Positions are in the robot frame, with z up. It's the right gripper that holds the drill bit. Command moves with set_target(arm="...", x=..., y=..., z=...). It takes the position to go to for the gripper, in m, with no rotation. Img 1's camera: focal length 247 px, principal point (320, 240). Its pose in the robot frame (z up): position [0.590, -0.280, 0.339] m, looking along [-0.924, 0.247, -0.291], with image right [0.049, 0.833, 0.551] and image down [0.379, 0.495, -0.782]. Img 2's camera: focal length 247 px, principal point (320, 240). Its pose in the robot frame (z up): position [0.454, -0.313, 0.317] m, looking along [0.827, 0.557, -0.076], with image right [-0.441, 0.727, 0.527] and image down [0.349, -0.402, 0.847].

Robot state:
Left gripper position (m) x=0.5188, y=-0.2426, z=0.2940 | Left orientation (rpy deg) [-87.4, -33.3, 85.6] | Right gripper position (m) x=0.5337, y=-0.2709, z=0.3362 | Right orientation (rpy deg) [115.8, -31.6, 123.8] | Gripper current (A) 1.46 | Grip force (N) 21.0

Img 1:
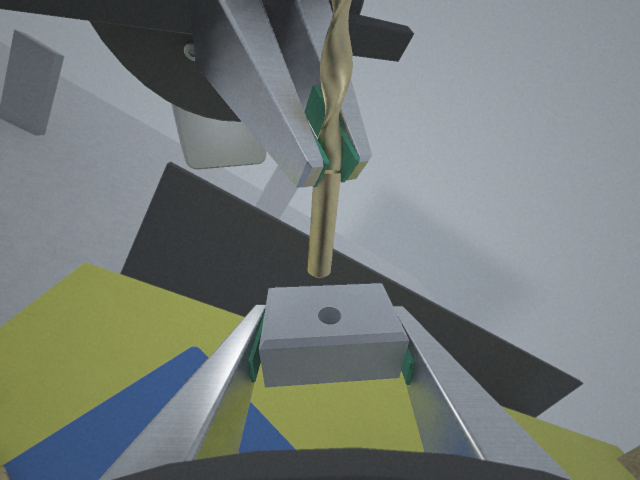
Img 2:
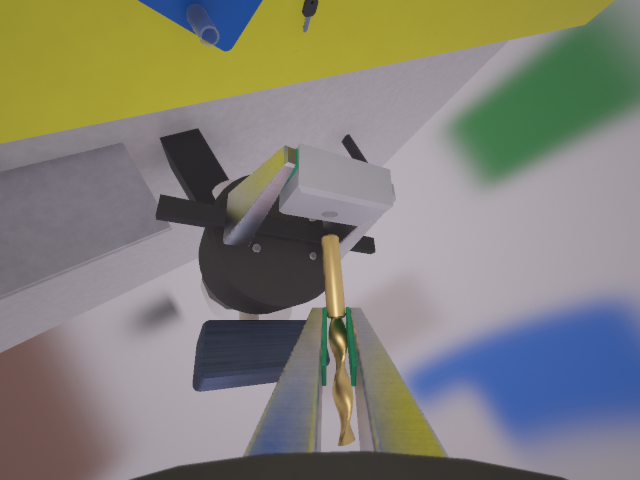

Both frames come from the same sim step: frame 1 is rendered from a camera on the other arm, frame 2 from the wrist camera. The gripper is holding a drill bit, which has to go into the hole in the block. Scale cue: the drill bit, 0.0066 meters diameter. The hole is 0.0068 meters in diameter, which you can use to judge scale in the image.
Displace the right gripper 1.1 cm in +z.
set_target(arm="right", x=0.5337, y=-0.2709, z=0.3472)
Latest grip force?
21.0 N
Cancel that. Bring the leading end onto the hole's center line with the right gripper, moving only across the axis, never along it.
set_target(arm="right", x=0.5391, y=-0.2681, z=0.3374)
